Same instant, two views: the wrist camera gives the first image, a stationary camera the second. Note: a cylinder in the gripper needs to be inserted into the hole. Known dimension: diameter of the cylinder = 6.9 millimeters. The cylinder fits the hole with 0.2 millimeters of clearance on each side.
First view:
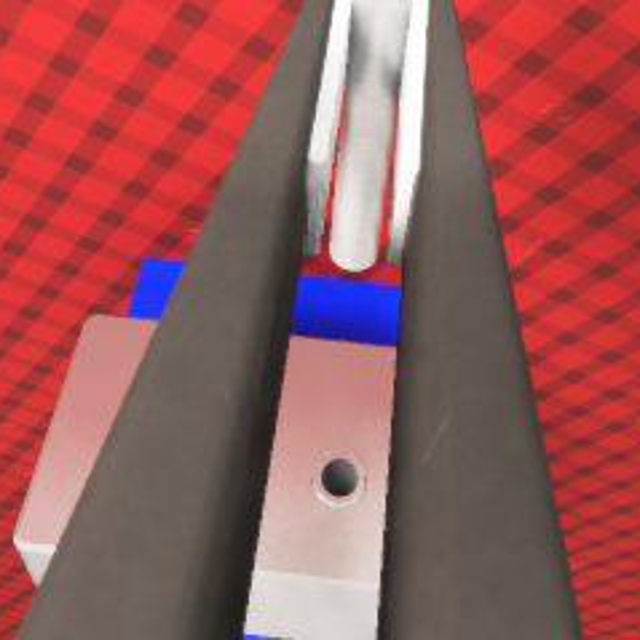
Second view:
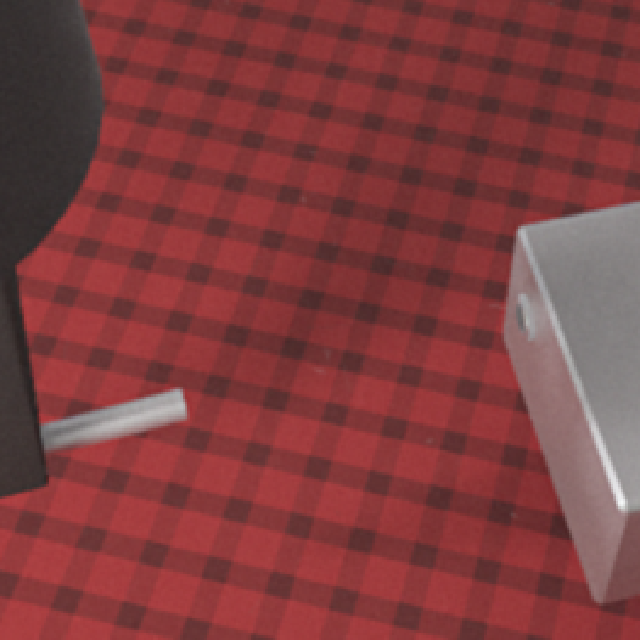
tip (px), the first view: [353, 250]
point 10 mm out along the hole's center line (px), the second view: [478, 328]
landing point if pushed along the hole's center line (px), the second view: [522, 328]
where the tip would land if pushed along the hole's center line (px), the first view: [330, 471]
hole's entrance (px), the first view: [339, 477]
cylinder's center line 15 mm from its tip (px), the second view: [116, 421]
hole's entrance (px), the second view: [520, 318]
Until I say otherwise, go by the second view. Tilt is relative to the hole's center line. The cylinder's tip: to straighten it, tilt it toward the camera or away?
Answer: Away, by 4°.
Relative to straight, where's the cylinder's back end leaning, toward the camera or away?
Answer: It's leaning away from the camera.
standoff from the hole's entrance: 77.8 mm
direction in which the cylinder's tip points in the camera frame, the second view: [0.96, -0.22, 0.18]
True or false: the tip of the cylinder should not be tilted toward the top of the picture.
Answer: True
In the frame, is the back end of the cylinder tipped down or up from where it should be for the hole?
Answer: down
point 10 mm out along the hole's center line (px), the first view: [342, 456]
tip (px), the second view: [184, 403]
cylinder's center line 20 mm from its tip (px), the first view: [364, 153]
